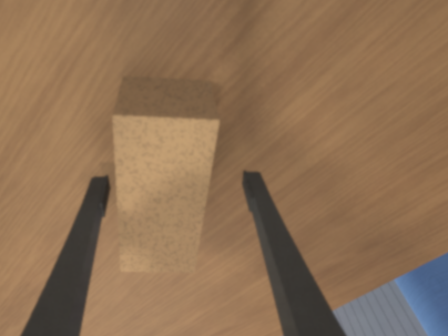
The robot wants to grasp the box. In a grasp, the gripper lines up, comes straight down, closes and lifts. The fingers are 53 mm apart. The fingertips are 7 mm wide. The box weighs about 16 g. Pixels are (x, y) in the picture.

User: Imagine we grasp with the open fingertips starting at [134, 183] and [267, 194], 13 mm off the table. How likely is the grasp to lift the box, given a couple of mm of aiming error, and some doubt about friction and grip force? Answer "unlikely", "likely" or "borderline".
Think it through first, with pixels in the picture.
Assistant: Way in: a finger hits the box at [129, 216].
Answer: unlikely
